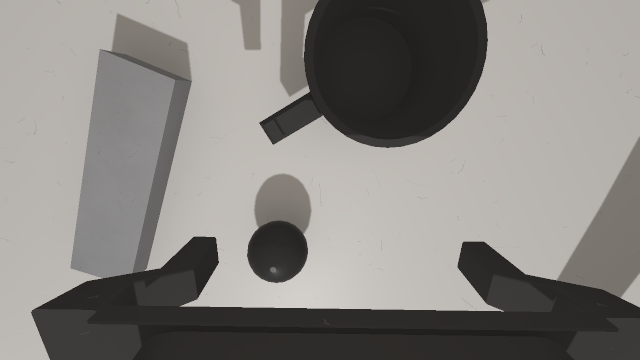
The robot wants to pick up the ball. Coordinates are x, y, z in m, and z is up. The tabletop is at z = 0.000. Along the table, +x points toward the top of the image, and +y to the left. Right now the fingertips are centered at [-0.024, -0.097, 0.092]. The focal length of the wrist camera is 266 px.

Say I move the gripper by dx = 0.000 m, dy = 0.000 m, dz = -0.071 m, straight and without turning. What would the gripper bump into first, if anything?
Nothing

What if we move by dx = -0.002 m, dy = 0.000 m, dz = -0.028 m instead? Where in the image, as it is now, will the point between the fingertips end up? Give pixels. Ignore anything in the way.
[335, 225]

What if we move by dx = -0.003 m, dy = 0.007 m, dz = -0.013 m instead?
[322, 243]
